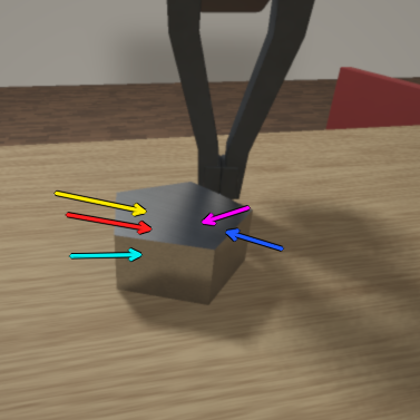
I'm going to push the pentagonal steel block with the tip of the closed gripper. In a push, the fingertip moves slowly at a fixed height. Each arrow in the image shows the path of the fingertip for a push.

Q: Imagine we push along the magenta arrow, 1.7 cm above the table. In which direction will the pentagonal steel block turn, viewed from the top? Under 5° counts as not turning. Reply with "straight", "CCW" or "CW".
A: straight
